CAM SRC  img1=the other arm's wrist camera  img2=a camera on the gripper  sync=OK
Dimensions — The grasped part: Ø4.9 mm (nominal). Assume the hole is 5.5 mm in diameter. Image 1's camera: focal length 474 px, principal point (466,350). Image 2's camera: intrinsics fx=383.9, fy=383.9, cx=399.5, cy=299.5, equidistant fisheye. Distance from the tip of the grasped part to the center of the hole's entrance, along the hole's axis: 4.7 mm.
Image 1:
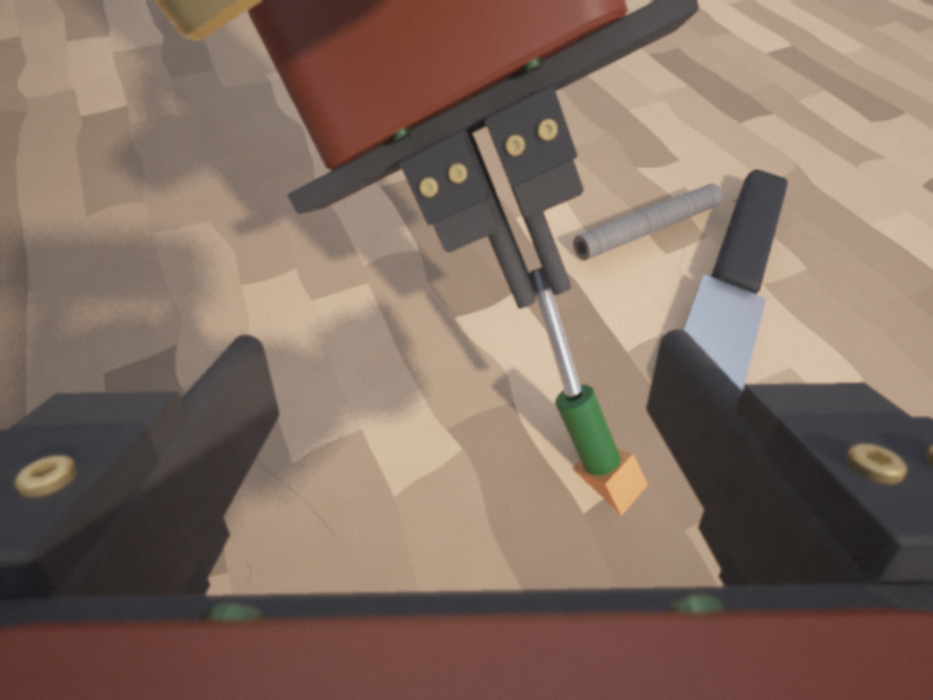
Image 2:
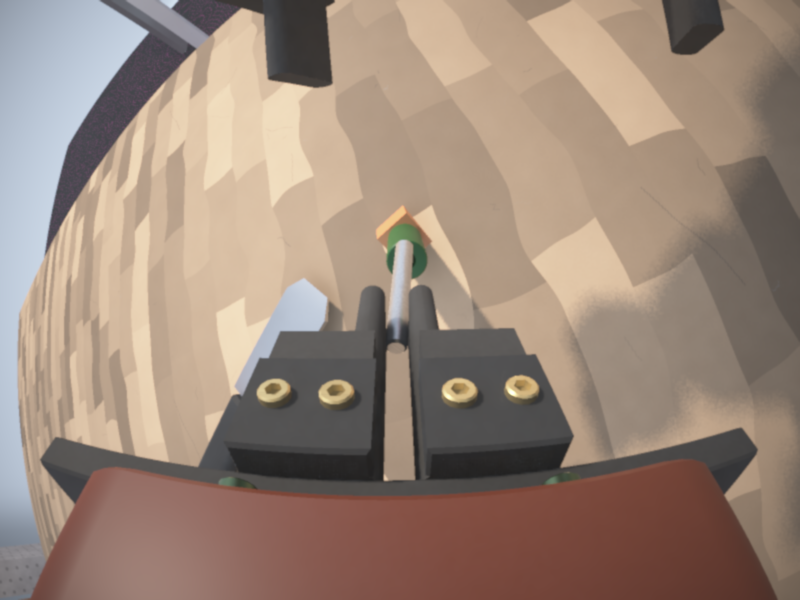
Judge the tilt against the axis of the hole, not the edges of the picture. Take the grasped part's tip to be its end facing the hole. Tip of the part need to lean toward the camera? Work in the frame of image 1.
No

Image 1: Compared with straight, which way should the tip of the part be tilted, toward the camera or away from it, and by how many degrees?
Away from the camera, 20°

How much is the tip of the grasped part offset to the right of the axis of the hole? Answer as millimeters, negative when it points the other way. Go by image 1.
0.2

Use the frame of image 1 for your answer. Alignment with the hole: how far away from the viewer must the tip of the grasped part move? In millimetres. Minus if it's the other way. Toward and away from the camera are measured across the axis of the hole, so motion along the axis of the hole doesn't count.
6.0

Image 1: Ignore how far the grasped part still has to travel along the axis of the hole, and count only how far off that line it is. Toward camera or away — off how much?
6.0 mm toward the camera.

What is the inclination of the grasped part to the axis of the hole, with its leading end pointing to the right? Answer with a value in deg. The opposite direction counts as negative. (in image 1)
-6

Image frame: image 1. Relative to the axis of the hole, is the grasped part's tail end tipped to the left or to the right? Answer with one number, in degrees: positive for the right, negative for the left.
6
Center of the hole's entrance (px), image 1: (573,395)
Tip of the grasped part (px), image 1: (573,393)
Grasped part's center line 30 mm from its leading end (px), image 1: (544,297)
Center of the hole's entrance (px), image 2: (407,260)
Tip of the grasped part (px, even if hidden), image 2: (404,245)
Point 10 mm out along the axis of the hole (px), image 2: (408,270)
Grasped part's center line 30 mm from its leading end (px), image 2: (398,320)
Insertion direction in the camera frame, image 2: [-0.01, -0.37, 0.93]
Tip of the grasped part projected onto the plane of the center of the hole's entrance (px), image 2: (404,242)
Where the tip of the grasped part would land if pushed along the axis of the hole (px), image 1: (578,405)
